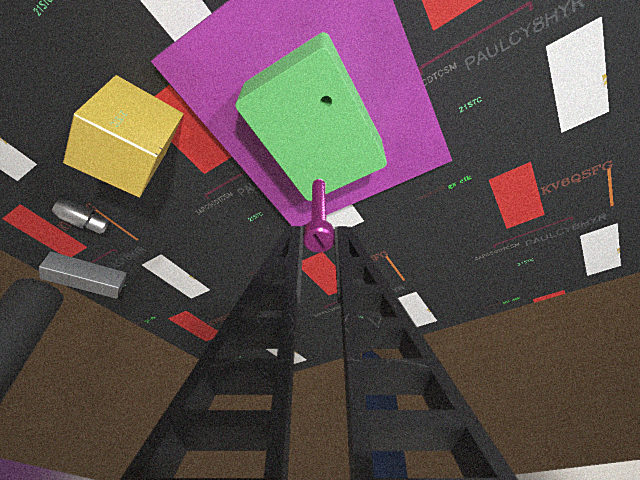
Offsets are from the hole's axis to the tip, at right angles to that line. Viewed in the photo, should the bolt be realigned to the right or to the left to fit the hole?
Right
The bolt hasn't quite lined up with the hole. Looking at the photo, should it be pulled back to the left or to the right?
It should be pulled back to the right.
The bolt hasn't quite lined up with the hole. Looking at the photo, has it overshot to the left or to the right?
It has overshot to the left.
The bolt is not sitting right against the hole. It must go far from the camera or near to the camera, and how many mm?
Near to the camera, by 12.7 mm.
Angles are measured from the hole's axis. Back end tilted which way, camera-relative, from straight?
Toward the camera.
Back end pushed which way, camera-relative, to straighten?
Away from the camera.
